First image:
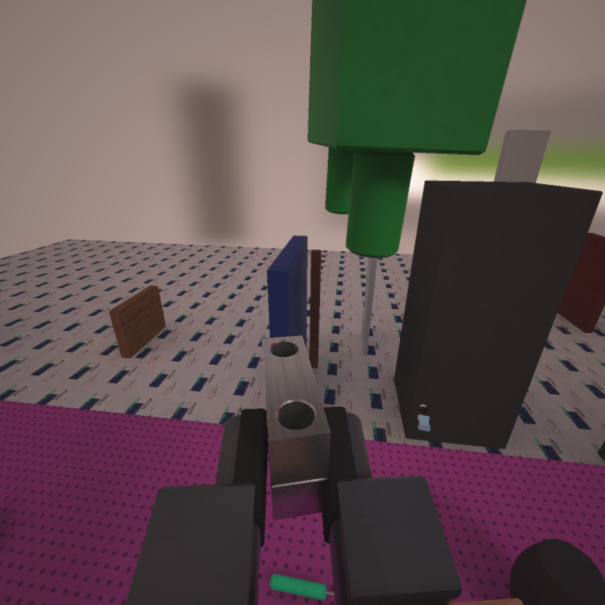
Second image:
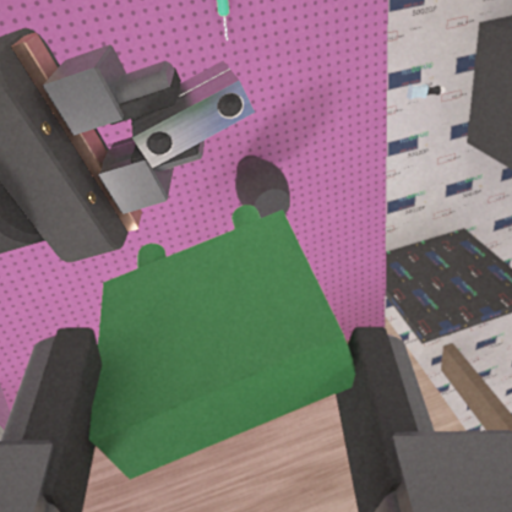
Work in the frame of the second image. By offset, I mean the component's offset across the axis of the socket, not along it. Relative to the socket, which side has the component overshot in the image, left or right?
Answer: Left
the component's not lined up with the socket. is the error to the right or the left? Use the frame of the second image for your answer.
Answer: to the left
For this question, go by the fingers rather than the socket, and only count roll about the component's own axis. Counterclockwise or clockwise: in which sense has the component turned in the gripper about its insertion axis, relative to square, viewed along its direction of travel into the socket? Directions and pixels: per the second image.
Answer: Counterclockwise
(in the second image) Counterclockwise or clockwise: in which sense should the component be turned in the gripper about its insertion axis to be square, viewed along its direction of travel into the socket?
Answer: Clockwise
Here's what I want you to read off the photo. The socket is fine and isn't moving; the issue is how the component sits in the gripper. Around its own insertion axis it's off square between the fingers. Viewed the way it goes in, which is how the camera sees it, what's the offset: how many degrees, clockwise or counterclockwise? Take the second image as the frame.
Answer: 22 degrees counterclockwise
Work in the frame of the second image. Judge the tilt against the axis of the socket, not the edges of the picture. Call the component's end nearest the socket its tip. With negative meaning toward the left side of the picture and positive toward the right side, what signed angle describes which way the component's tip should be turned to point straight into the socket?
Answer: -3°
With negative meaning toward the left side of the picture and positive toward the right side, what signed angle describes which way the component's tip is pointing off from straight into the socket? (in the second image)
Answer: +3°
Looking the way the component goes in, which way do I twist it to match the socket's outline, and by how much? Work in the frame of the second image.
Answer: Counterclockwise, 6°
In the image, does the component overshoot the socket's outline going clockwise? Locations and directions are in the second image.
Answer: Yes.
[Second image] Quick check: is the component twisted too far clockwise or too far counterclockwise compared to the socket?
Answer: clockwise
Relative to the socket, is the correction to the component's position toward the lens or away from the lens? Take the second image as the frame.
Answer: Toward the lens
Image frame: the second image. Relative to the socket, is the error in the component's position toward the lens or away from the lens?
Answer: Away from the lens
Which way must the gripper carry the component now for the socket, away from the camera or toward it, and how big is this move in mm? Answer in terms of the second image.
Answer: Toward the camera, 14.2 mm.
